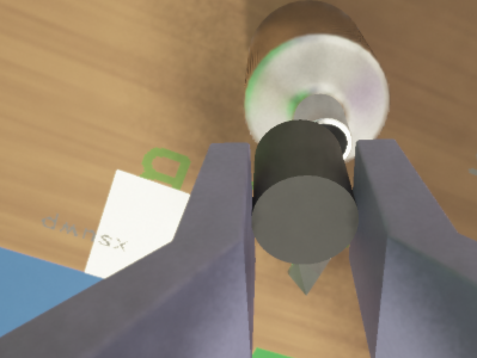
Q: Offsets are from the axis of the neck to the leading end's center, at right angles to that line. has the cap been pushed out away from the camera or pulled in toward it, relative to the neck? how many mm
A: pulled in toward the camera, 3.4 mm
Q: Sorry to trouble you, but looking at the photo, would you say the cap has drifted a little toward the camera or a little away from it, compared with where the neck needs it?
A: toward
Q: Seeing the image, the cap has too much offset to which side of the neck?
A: The left
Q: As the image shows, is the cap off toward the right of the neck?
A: No
